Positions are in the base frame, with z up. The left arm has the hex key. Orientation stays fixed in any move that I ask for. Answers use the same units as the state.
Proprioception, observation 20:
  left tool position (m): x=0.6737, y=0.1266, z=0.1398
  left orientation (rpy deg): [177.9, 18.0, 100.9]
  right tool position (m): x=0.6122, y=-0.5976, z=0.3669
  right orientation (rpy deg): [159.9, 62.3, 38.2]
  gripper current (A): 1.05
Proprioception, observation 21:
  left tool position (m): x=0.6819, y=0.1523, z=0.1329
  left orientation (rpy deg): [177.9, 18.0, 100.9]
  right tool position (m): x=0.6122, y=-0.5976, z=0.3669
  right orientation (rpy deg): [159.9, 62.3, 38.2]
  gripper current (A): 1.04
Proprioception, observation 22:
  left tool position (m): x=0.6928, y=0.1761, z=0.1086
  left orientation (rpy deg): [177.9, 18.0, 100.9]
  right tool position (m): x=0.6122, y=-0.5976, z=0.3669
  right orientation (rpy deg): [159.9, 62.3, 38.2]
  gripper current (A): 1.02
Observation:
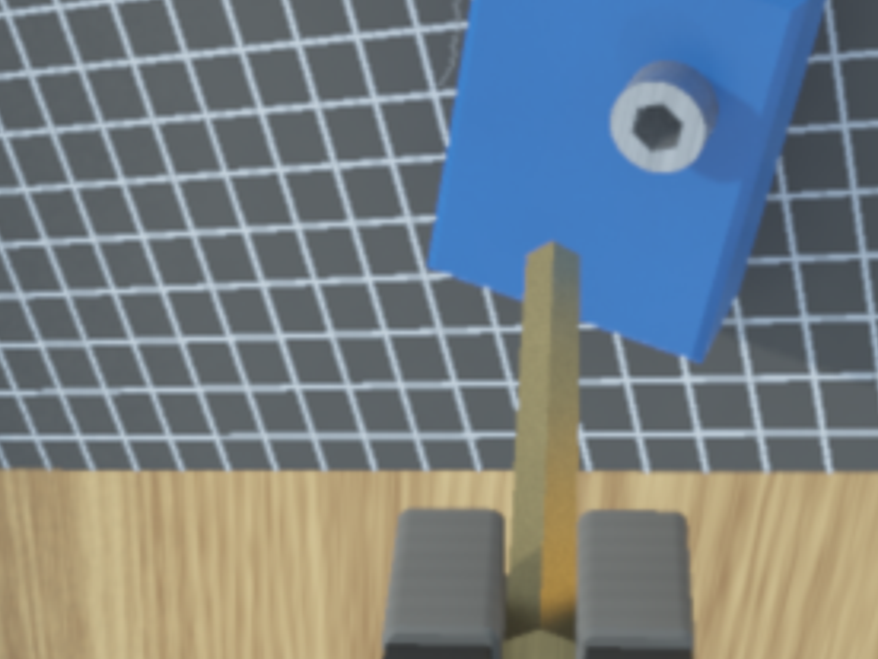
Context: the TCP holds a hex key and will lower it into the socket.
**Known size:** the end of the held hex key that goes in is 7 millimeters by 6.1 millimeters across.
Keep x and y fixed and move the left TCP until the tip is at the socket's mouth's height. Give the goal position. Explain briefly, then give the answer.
Now at x=0.6928, y=0.1761, z=0.1086
Move by x=0.0000, y=0.0000, z=-0.0379
x: 0.6928 + 0.0000 = 0.6928
y: 0.1761 + 0.0000 = 0.1761
z: 0.1086 - 0.0379 = 0.0707
Answer: x=0.6928, y=0.1761, z=0.0707
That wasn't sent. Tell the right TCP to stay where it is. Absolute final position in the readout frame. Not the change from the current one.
x=0.6122, y=-0.5976, z=0.3669
